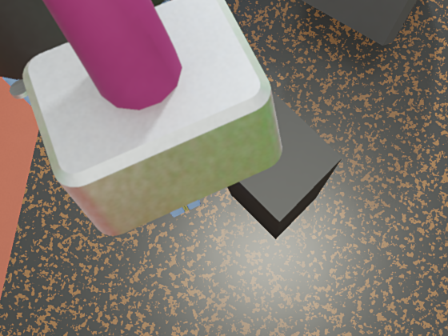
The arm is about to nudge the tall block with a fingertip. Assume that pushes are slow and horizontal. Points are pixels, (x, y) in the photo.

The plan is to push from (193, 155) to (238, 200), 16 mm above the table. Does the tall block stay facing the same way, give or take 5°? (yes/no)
no
